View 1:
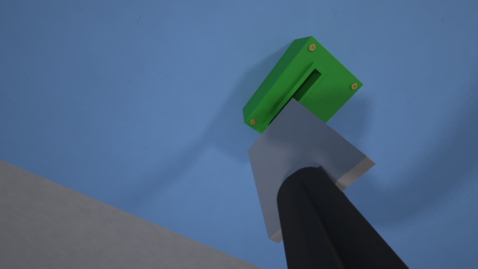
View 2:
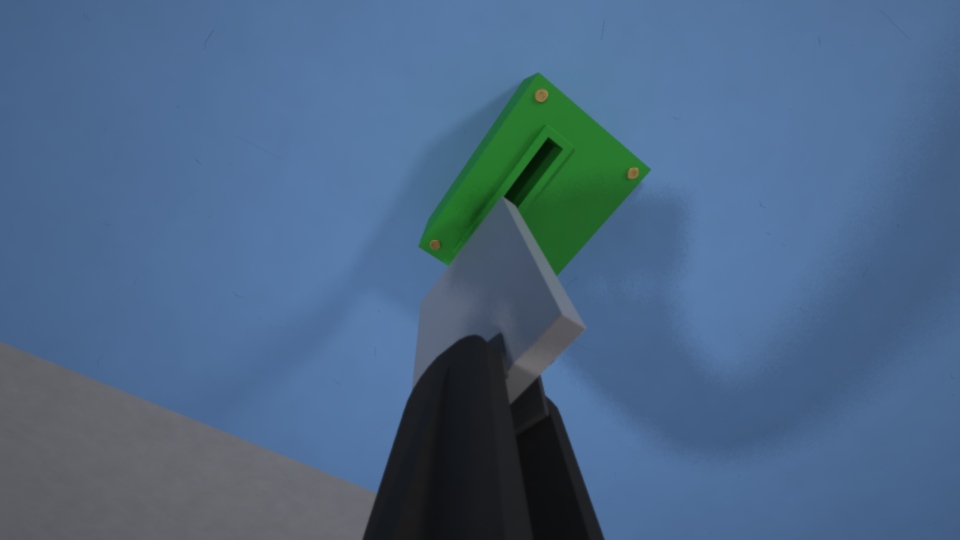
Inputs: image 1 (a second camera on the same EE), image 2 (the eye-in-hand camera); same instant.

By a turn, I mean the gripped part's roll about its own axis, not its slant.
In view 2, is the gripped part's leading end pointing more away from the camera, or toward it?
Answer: away

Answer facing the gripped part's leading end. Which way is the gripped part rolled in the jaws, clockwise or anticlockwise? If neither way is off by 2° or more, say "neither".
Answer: clockwise

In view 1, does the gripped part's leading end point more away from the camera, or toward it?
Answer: away

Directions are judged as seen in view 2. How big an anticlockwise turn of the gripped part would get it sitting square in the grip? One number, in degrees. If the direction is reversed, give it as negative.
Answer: -11
